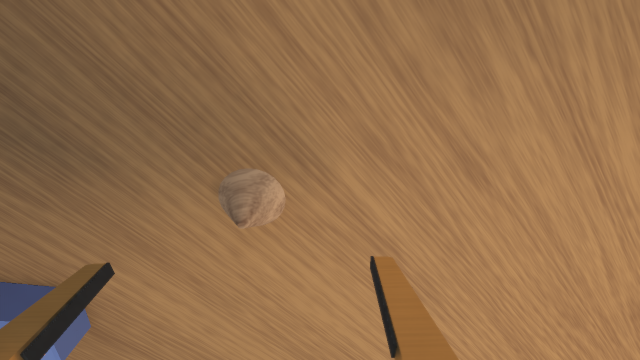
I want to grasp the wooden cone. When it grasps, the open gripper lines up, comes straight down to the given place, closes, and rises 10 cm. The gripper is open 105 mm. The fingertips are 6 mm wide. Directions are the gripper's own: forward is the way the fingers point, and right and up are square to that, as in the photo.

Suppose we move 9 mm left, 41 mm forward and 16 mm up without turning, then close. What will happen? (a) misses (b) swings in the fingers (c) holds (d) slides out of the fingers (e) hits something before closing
a

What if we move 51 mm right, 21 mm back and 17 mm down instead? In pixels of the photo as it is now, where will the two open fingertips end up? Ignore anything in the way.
(230, 342) and (516, 334)

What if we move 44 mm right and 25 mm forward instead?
(237, 227) and (450, 222)

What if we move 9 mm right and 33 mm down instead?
(157, 320) and (384, 314)

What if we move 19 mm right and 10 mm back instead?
(147, 285) and (425, 278)

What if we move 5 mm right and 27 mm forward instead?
(158, 226) and (369, 221)
